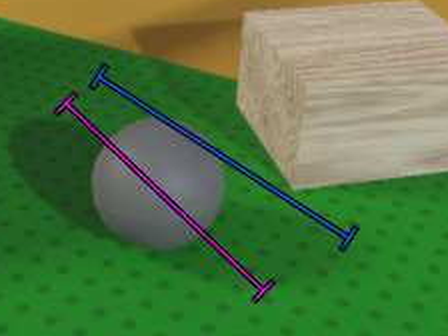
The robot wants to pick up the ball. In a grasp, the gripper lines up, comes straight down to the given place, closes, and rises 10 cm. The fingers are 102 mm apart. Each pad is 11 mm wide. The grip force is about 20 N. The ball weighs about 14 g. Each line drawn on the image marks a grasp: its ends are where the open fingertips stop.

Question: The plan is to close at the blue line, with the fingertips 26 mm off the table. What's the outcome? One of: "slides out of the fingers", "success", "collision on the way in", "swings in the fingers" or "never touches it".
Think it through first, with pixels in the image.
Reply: Open fingertips: (98, 76) and (348, 238)
Way in: clear.
The fingers overlap it by 7 mm from their tips.
They meet a corner or a slope.
That's too steep for friction to hold.
Answer: slides out of the fingers
